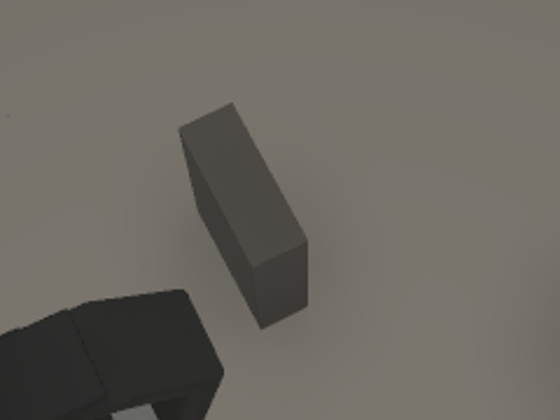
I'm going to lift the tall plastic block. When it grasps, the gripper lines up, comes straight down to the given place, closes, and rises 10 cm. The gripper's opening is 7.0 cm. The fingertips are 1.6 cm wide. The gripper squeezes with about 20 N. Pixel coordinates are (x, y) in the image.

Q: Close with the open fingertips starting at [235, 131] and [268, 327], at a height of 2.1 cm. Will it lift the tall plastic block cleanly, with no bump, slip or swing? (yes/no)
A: yes
